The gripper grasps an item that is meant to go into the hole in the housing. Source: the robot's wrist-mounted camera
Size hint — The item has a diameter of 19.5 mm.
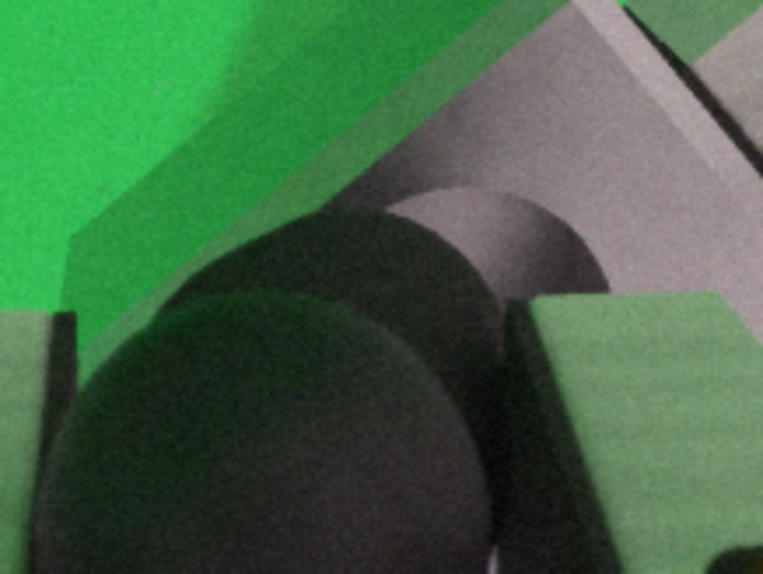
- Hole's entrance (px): (462, 338)
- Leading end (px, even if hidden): (354, 371)
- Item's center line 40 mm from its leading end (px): (271, 512)
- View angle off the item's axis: 9 degrees
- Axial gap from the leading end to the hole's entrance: 4 mm
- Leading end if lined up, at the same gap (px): (473, 365)
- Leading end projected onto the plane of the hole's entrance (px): (348, 344)
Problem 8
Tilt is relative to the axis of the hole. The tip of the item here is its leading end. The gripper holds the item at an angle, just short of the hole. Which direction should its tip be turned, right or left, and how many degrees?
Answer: Left, 5 degrees
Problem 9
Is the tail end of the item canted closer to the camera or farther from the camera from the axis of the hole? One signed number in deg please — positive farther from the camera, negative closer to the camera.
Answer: -19
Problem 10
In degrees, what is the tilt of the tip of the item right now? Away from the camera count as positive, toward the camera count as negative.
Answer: +19°
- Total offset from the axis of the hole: 7 mm
